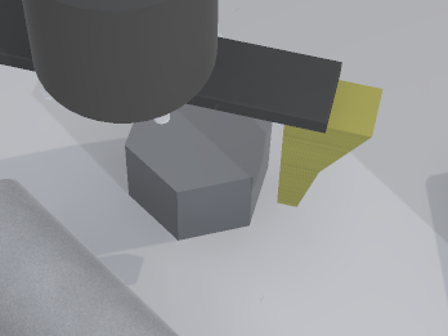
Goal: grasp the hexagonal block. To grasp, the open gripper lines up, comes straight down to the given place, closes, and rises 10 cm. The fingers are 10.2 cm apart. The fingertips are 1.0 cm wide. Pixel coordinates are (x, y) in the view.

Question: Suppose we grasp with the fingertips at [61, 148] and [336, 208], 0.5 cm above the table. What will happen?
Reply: It's held firmly, and lifts cleanly.
